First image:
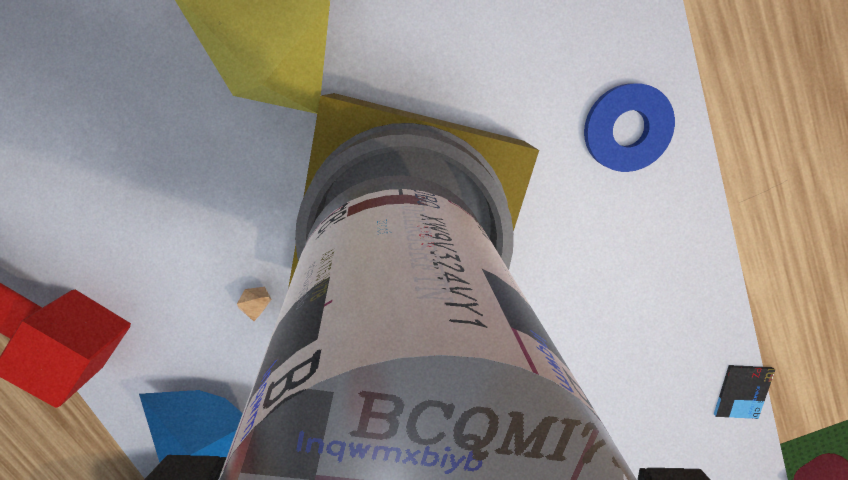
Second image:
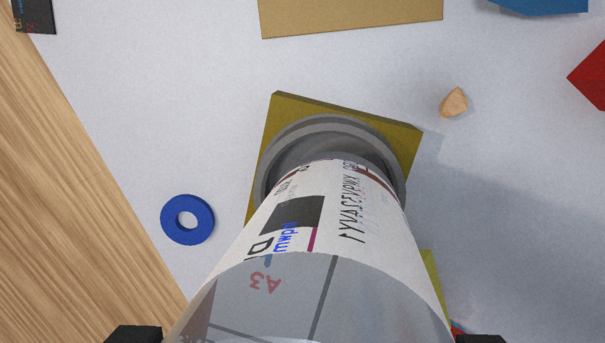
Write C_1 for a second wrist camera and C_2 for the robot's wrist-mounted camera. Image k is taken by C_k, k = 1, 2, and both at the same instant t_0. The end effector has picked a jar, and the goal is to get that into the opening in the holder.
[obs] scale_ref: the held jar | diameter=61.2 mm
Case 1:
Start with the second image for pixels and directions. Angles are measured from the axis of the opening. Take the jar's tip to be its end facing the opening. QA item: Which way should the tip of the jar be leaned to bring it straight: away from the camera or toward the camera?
The tip should be leaned 3° toward the camera.
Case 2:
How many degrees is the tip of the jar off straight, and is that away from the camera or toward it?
3°, away from the camera
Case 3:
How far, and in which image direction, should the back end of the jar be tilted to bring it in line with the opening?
5° to the right
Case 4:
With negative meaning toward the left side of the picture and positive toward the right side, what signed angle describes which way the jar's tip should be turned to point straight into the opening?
-5°
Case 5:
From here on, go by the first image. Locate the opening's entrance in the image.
(404, 245)
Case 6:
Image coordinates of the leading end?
(397, 262)
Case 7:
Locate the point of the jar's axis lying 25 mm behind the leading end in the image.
(400, 297)
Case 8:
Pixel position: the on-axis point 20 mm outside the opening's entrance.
(402, 265)
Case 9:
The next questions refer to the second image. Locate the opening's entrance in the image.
(328, 198)
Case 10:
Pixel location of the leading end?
(333, 212)
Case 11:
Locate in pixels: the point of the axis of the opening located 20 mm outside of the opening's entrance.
(329, 214)
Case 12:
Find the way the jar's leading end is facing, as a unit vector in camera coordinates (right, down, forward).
[0.14, -0.25, 0.96]
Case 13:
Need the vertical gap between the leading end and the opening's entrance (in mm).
18 mm
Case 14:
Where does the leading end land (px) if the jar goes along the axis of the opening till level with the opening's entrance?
(332, 198)
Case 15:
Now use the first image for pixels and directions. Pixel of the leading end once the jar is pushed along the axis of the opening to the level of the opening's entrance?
(399, 245)
